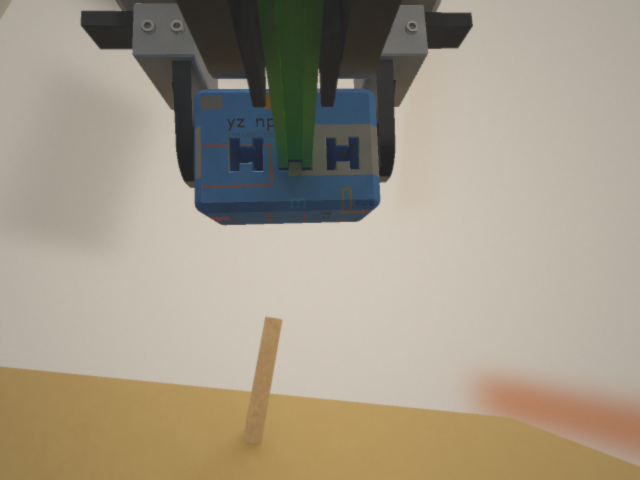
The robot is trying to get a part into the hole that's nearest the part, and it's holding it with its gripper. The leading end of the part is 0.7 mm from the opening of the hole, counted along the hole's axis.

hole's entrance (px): (294, 154)
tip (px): (294, 152)
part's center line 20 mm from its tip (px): (293, 107)
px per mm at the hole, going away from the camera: 3.7
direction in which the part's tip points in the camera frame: [-0.06, 0.22, 0.97]
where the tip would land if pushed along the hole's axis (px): (295, 153)

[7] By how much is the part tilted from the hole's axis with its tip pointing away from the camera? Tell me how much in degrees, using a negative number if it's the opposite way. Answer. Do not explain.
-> -8

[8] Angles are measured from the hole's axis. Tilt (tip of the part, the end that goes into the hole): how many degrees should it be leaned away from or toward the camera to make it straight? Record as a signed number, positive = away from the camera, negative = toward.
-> 8°

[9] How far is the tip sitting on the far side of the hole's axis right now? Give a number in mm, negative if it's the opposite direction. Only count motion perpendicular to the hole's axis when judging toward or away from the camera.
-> 0
